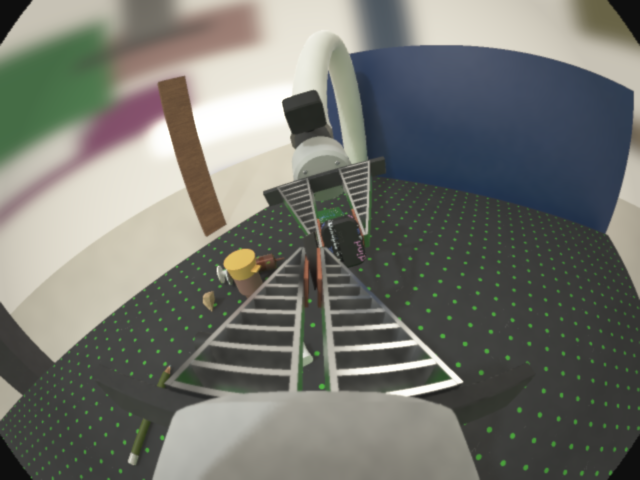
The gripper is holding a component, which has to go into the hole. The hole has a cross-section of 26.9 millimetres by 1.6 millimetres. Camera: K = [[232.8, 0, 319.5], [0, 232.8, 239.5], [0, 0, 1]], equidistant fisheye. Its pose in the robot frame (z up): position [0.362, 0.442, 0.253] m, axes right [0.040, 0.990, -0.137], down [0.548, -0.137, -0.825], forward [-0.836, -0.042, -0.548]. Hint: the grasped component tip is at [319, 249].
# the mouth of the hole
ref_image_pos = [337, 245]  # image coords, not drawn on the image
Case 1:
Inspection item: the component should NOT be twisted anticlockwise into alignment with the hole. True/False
False
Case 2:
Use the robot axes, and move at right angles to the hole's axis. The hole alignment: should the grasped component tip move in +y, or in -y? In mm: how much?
+y, 13 mm
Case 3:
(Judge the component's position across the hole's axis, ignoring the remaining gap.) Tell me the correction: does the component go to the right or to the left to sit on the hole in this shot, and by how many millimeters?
To the right, 14 millimeters
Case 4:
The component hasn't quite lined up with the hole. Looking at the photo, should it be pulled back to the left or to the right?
It should be pulled back to the right.
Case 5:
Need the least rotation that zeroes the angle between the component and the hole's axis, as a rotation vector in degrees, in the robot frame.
[-1, 9, 3]
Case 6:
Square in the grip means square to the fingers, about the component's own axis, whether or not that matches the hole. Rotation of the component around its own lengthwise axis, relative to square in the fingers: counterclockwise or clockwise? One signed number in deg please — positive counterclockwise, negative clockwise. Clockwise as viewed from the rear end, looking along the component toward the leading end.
+13
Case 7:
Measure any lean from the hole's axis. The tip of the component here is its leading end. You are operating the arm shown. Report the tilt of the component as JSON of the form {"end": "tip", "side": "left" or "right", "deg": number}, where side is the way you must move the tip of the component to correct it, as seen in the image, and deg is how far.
{"end": "tip", "side": "left", "deg": 4}
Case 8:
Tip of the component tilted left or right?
Right
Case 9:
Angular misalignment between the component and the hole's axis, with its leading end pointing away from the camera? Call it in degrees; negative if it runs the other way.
+8
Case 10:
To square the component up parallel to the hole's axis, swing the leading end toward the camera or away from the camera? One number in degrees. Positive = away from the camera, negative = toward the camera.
-8
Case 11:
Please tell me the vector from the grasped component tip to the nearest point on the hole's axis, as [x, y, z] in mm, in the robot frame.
[0.7, 13.4, -1.5]
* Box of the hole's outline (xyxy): [331, 228, 343, 262]
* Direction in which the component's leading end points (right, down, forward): [0.09, -0.10, 0.99]
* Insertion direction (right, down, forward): [0.02, -0.24, 0.97]
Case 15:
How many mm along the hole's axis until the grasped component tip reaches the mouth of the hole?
Can't tell exactly from this far: about 0 to 14 mm. A closer look would help.
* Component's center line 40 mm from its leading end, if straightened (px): [317, 271]
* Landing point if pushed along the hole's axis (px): [319, 246]
